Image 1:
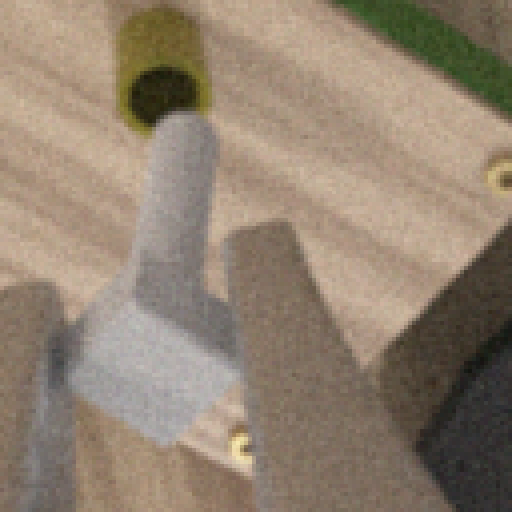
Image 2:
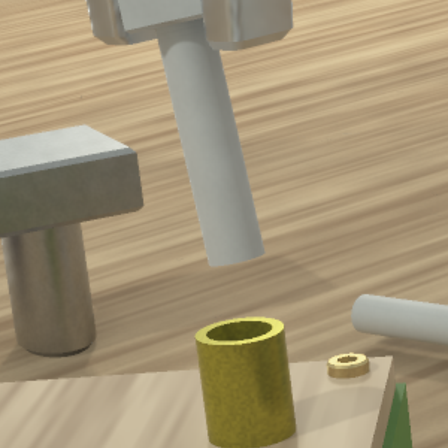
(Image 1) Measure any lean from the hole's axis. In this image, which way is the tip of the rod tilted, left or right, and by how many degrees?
Right, 8.4 degrees
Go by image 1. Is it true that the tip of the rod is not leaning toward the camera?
No
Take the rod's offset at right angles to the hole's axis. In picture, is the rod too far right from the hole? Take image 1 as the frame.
Yes
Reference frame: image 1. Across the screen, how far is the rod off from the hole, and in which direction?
1.9 mm to the right
